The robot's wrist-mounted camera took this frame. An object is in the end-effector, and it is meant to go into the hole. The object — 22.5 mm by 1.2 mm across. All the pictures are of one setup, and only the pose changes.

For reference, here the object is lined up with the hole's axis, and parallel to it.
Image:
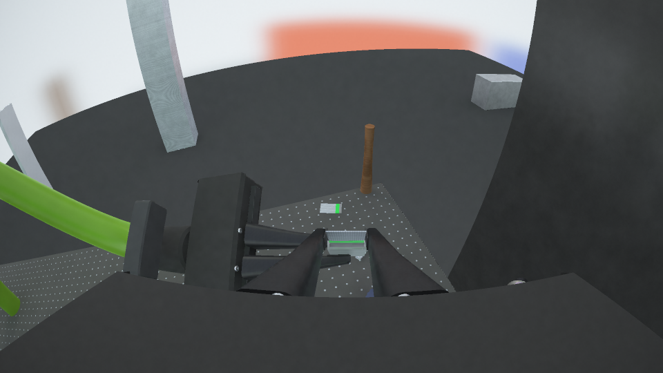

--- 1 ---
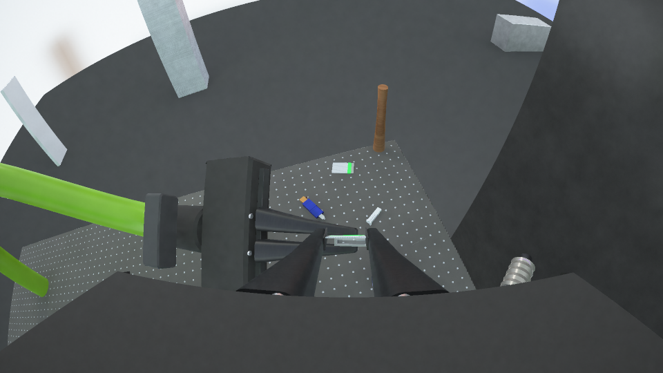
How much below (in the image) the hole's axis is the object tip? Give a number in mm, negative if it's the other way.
-5.0

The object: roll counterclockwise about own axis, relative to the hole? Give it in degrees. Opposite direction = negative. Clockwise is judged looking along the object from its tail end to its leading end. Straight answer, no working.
1.9

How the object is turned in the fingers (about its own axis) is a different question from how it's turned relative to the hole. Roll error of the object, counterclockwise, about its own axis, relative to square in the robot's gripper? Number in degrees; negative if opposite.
0.3

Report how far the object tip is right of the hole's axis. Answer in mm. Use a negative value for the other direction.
-3.2
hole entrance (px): [353, 242]
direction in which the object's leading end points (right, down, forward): [0.08, 0.17, 0.98]

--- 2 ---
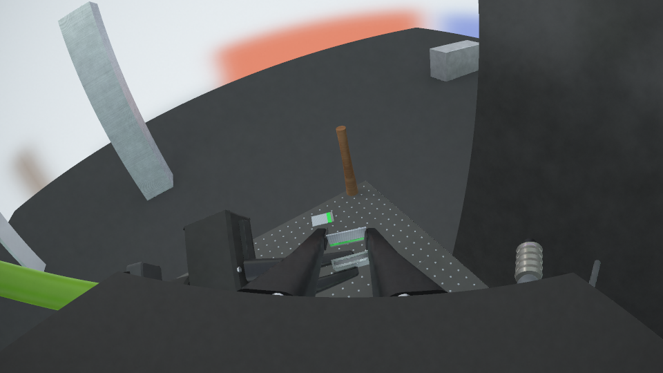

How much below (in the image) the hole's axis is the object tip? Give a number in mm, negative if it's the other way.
-10.9

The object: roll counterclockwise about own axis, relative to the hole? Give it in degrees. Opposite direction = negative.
-2.5

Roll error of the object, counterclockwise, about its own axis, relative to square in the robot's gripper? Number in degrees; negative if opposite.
12.1

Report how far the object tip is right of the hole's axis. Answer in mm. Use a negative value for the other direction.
-3.0
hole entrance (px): [351, 259]
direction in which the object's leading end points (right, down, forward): [0.05, 0.39, 0.92]
